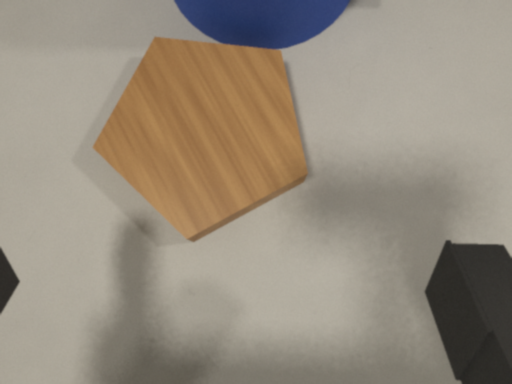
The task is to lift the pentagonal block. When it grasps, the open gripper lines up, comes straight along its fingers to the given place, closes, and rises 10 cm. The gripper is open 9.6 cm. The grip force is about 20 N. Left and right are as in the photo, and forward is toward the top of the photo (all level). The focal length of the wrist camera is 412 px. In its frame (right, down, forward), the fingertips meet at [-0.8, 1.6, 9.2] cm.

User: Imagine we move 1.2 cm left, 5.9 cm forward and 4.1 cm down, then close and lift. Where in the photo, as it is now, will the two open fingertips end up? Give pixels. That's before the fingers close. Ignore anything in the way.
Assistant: [62, 90] and [336, 94]

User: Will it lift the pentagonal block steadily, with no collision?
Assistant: No.
